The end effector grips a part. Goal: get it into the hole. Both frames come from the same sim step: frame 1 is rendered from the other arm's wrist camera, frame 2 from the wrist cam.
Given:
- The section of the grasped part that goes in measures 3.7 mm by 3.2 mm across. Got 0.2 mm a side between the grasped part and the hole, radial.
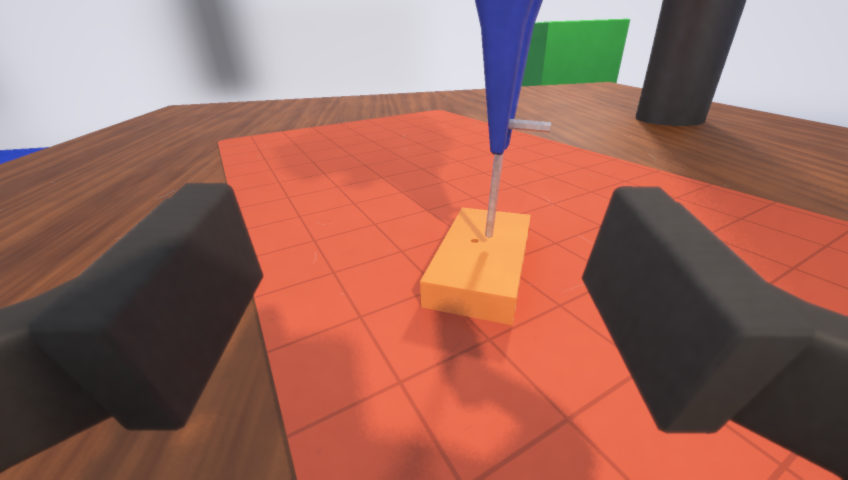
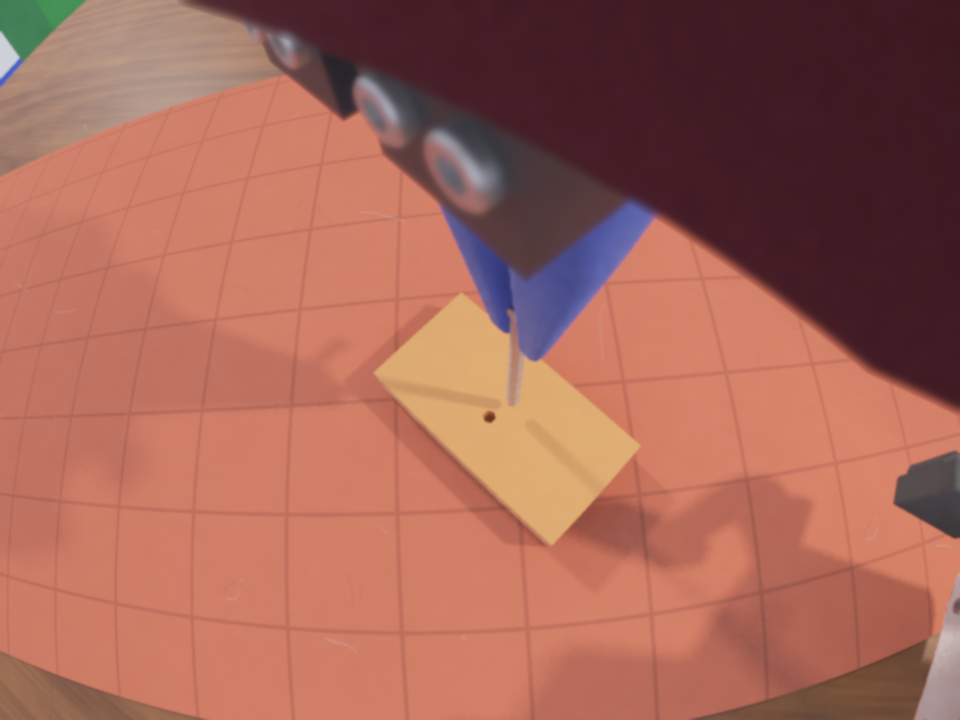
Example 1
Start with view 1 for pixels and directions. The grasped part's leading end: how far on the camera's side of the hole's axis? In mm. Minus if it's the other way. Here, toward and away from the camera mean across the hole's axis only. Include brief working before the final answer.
View 1: leading end at (488, 236), hole at (474, 240)
View 2: leading end at (512, 401), hole at (489, 416)
Let g be the gap along the axis, d the offset away from view 1's camera, and s the offset to the right in view 1
s ≈ 6.2 mm
In view 1 it looks 2.3 mm out along the axis: 0.87 g + 0.5 d - 0.01 s = 2.3
In view 2 it looks 7.0 mm across the axis (right is positive): -0.71 d + 0.7 s = 7.0
Solving: g = 4.9 mm, d = -3.7 mm
So: 3.7
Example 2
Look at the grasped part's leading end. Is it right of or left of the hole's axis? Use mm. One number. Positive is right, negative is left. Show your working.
Leading end at (488, 236), hole at (474, 240)
Gap along the axis ≈ 4.8 mm
Pushed straight in, it lands at (488, 245)
Its miss has a component of 13.6 px right
Scale that way ≈ 2.18 px/mm
Offset = 13.6 / 2.18 = 6.2 mm
So: 6.2
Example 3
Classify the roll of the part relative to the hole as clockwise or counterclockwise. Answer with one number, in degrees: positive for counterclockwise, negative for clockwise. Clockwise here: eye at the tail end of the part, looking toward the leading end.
-1
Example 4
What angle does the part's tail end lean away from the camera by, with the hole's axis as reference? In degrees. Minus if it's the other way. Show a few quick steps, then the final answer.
Leading end at (488, 236)
30 mm back along its center line: (496, 172)
If it were straight, that would be at (492, 172)
The difference has a component of 0.2 px closer to the camera
At about 0.82 px/mm, that's 0.2 / 0.82 = 0.2 mm
Its tail end leans asin(0.2 / 30) = 0° that way
So: 0
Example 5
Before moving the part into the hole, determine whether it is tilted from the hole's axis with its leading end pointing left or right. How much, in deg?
Left, 3 degrees
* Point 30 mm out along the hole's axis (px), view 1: (477, 180)
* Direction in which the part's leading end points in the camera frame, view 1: [-0.01, 0.86, 0.51]
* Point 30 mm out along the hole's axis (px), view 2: (483, 380)
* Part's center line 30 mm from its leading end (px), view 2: (516, 355)
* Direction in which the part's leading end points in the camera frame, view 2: [0.03, 0.41, 0.91]
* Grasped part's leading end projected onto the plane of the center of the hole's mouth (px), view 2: (512, 406)
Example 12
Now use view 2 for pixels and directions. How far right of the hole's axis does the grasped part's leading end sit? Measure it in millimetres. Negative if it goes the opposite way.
6.8
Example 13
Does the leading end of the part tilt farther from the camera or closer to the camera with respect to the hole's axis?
Closer
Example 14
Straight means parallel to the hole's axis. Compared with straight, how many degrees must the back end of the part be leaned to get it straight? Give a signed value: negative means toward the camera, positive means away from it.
-2°
